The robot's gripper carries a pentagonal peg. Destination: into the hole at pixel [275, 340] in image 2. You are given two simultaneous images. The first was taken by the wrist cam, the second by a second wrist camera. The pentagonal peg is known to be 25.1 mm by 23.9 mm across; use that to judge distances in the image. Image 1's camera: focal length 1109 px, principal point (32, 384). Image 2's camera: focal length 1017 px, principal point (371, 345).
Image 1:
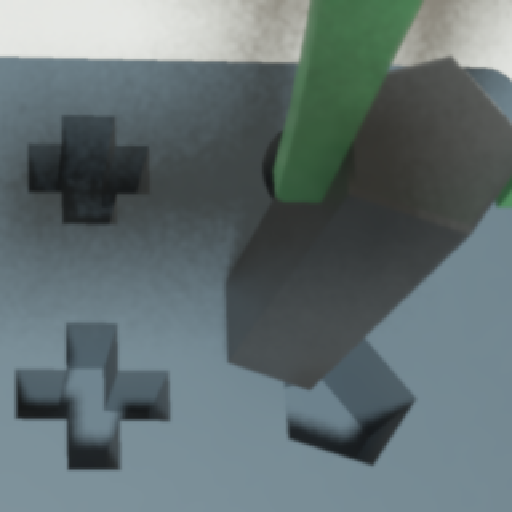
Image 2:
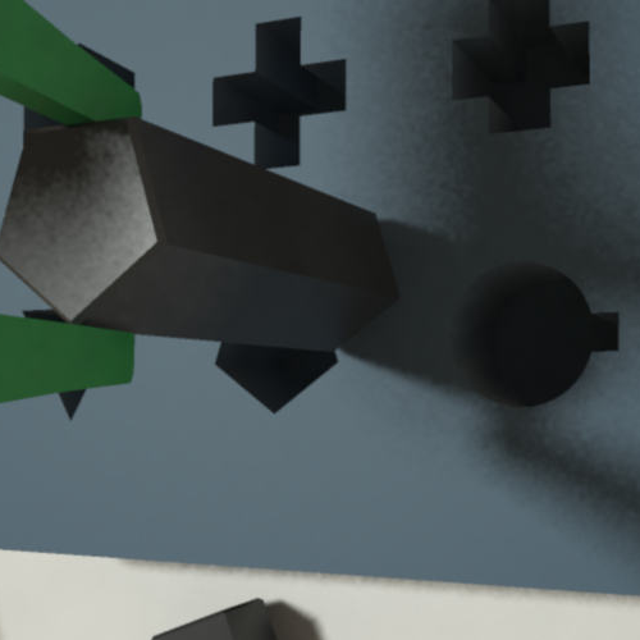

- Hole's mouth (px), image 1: (344, 397)
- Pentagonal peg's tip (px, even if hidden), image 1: (282, 325)
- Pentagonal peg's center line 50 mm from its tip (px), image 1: (378, 205)
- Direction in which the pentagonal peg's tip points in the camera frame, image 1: [-0.05, 0.29, 0.96]
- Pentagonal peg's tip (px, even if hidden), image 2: (336, 277)
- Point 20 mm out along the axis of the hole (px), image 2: (217, 332)
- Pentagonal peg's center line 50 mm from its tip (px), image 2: (169, 236)
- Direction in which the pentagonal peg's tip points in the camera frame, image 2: [0.41, 0.04, 0.91]
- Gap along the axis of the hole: 1.9 mm
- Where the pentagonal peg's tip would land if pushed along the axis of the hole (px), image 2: (341, 278)
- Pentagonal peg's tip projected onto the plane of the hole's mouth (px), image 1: (280, 329)
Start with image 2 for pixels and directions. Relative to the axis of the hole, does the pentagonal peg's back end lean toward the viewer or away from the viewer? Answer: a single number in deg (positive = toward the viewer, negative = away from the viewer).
-1
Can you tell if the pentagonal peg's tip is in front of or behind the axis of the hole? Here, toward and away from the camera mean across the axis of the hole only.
In front
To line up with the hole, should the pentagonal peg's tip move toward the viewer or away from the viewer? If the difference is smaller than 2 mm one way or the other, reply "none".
Away
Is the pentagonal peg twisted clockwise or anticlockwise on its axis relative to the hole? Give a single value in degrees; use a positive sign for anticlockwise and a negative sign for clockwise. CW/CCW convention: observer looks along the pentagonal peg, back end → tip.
-1
